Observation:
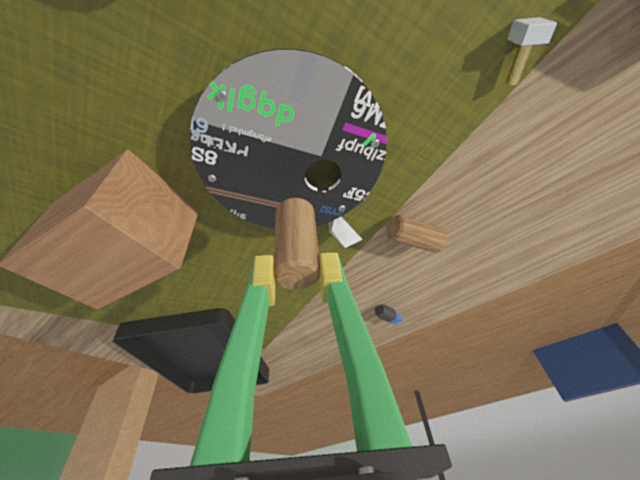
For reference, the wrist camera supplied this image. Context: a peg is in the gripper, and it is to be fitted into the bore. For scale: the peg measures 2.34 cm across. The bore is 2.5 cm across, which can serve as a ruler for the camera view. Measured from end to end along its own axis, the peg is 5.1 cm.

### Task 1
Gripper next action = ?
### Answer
Shift the peg 0.020 m right and 0.003 m closer to the camera. Then slide it straight in.
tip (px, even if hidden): x=294, y=211
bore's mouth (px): x=323, y=176
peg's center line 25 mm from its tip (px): x=296, y=240
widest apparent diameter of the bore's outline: 37 px
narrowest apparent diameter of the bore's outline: 31 px
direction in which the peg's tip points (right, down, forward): [-0.08, -0.71, 0.70]
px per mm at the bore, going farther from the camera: 1.3
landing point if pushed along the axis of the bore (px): x=293, y=182
